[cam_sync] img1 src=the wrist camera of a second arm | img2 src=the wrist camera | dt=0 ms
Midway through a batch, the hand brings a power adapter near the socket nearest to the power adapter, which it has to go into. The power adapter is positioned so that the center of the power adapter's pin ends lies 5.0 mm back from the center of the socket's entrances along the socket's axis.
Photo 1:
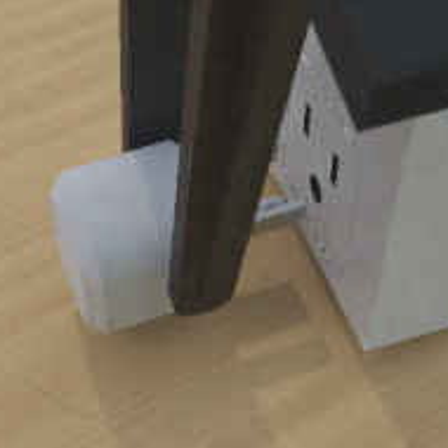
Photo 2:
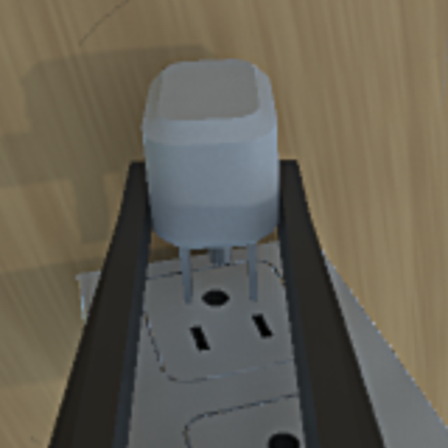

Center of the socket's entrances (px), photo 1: x=318, y=165
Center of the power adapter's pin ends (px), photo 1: x=287, y=191
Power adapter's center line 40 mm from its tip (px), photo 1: x=80, y=258
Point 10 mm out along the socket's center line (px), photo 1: x=265, y=179
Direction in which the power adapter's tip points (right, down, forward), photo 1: [0.93, -0.33, 0.17]
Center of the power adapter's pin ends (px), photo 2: x=220, y=277
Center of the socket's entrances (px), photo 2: x=223, y=315
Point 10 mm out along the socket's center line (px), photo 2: x=223, y=277
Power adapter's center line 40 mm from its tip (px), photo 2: x=209, y=98
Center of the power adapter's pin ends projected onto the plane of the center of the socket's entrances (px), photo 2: x=220, y=296
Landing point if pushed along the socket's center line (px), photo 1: x=313, y=185
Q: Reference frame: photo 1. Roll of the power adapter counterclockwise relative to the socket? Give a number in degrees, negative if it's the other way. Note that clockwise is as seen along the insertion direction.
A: -15.6
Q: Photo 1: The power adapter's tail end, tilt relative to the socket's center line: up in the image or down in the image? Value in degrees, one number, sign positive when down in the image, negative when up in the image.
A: 2.7
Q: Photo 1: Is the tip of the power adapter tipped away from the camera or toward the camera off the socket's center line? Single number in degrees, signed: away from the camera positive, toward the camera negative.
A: 1.0
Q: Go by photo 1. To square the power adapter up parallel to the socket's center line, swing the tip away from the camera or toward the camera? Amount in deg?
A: Toward, 1.0 deg
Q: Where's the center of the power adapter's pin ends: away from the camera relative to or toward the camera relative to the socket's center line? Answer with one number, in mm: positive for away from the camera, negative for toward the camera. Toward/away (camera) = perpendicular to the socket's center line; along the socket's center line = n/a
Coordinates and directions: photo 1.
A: 5.4
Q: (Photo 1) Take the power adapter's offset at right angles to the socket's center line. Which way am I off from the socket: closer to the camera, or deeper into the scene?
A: Deeper into the scene.
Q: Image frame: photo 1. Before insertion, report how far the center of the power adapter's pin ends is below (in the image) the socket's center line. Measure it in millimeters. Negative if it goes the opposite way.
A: 3.1
